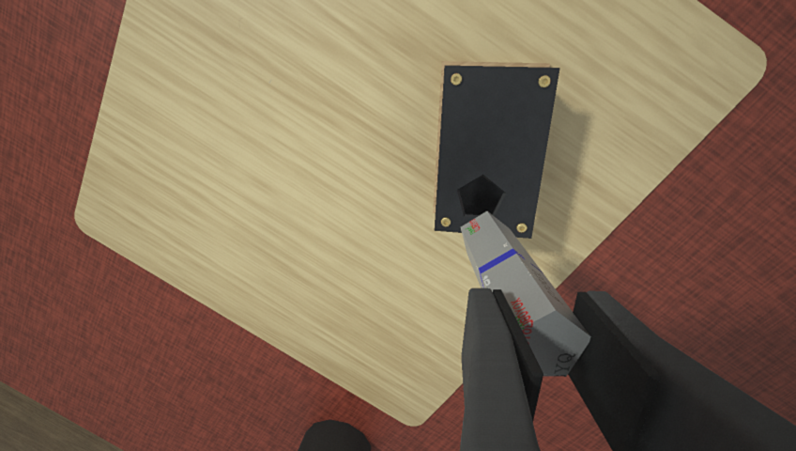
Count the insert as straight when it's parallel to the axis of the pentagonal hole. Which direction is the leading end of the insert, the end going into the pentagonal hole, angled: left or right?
left
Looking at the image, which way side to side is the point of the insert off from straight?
Left
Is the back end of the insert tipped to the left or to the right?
right
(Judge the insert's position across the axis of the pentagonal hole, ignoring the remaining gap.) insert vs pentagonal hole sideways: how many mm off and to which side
0.9 mm, left
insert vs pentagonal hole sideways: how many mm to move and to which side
0.9 mm, right
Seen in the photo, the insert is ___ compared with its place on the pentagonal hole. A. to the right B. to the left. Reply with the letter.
B
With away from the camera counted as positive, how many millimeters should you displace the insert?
-2.9 mm
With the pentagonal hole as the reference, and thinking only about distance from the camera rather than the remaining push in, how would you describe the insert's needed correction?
Closer to the camera
